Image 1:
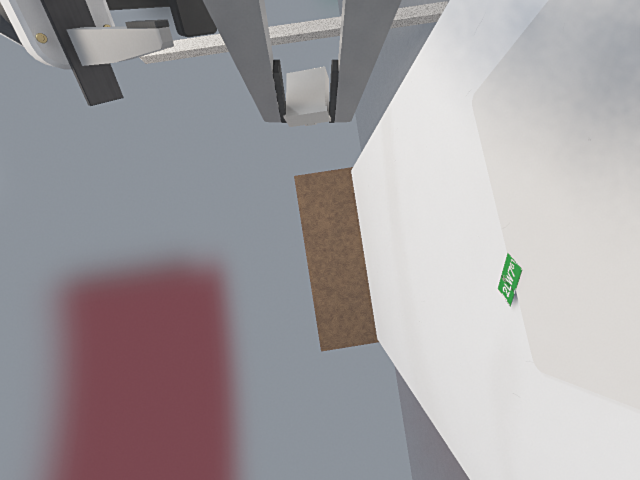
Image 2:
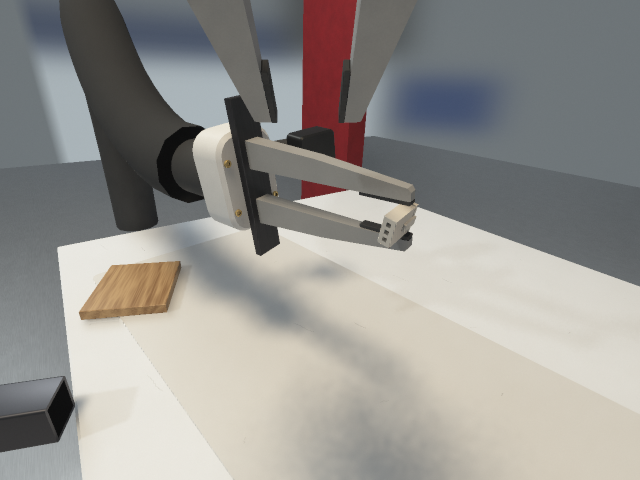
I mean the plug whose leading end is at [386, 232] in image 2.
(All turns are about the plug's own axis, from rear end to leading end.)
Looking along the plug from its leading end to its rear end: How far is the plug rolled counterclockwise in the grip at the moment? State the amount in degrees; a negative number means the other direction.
-14

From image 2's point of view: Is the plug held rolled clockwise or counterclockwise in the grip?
clockwise

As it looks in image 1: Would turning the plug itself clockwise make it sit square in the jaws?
yes

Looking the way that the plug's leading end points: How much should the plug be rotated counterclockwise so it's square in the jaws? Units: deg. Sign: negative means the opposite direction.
-14
